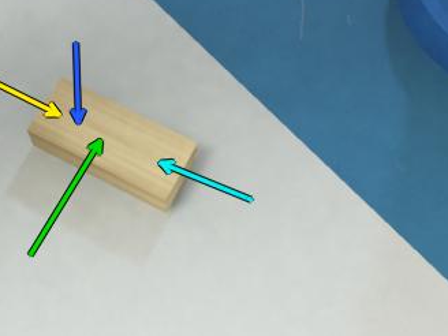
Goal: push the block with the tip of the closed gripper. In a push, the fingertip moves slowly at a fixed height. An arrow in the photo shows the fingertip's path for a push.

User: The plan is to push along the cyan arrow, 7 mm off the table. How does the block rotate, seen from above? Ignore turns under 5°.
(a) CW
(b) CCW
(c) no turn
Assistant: c
